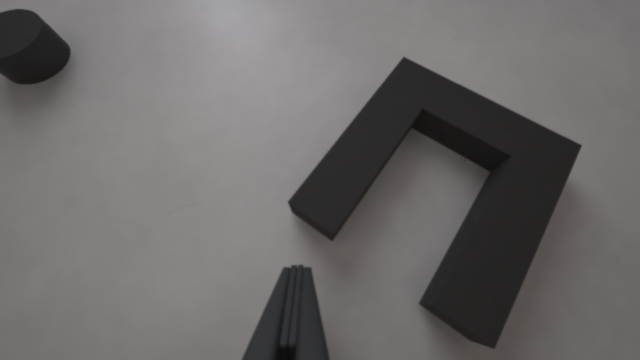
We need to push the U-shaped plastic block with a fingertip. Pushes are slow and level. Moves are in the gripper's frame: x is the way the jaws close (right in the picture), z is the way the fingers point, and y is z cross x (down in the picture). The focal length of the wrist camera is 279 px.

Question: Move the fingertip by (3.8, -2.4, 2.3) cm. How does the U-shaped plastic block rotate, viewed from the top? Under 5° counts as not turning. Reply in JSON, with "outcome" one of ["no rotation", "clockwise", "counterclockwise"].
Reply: {"outcome": "no rotation"}
